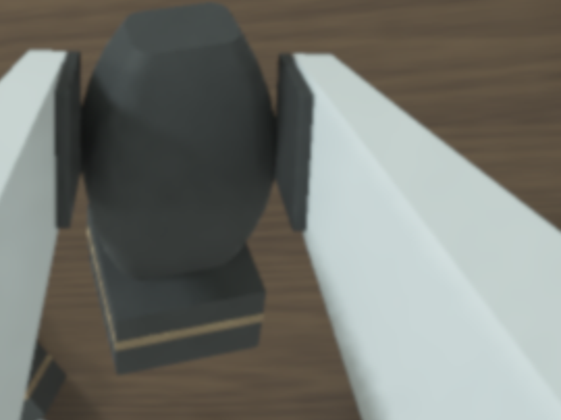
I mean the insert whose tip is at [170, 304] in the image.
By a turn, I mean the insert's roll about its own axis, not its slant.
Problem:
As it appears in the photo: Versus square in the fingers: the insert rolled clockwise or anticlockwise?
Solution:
anticlockwise
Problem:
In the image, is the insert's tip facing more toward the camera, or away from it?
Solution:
away
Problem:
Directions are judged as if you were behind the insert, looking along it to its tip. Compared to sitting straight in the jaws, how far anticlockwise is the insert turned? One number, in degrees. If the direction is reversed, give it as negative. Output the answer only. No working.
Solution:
14
